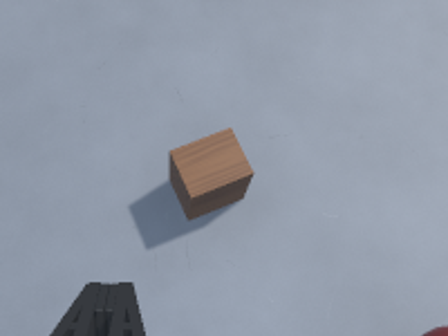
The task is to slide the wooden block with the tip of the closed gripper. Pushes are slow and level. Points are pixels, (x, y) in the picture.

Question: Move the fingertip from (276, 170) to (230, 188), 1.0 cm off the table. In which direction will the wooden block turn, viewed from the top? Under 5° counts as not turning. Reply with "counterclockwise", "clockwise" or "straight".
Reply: clockwise
